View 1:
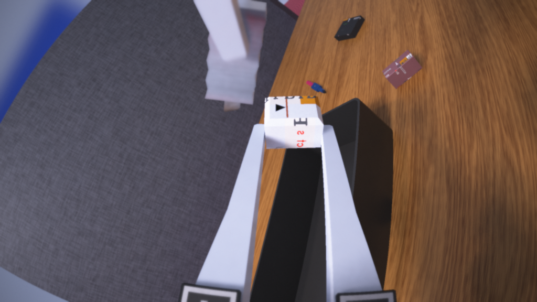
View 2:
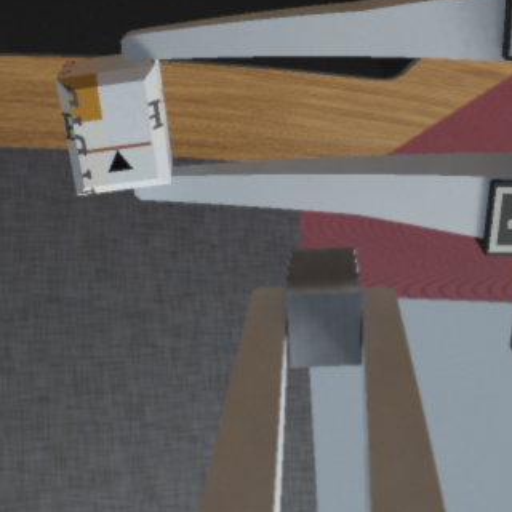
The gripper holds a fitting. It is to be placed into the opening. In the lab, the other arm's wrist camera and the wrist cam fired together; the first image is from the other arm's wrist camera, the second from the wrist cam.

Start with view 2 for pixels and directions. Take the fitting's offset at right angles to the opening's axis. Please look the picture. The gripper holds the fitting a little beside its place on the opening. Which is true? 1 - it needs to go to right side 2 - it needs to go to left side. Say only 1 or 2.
2

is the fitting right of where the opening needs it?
yes

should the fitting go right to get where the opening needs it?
no

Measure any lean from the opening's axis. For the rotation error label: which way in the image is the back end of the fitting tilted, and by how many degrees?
Left, 8°

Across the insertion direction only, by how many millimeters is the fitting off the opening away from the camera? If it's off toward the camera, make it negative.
+12 mm

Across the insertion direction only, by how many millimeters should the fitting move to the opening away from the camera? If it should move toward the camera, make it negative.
-12 mm

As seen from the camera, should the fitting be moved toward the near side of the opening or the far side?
near

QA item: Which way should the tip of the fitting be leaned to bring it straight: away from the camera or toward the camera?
The tip should be leaned 12° toward the camera.
